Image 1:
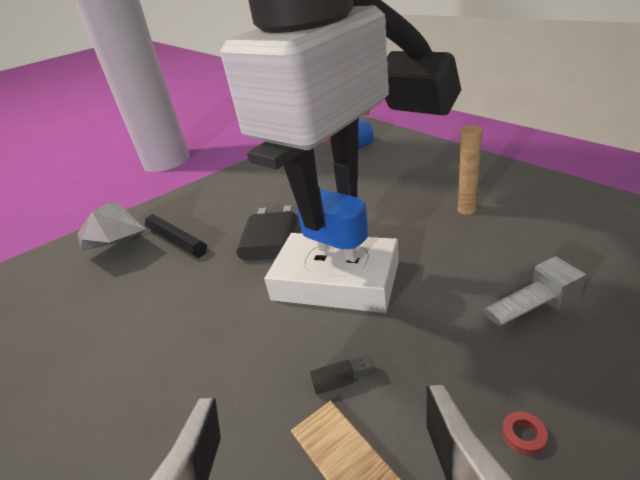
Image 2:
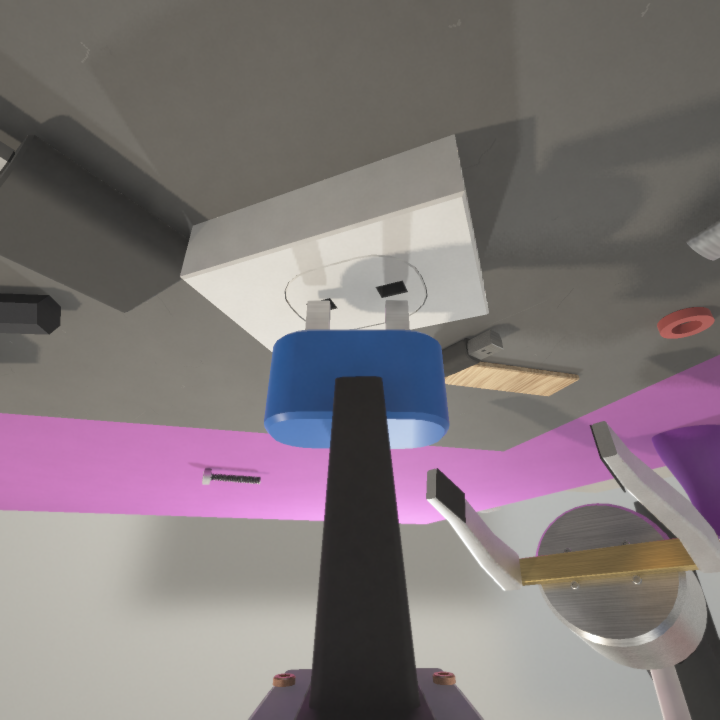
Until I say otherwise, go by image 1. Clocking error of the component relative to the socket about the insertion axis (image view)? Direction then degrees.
CW 21 deg
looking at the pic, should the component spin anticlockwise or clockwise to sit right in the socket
anticlockwise
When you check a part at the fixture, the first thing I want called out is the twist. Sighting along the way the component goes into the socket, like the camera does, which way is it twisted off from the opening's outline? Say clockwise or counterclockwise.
clockwise
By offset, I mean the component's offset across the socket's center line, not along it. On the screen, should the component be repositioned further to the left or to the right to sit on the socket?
It should be repositioned further to the left.
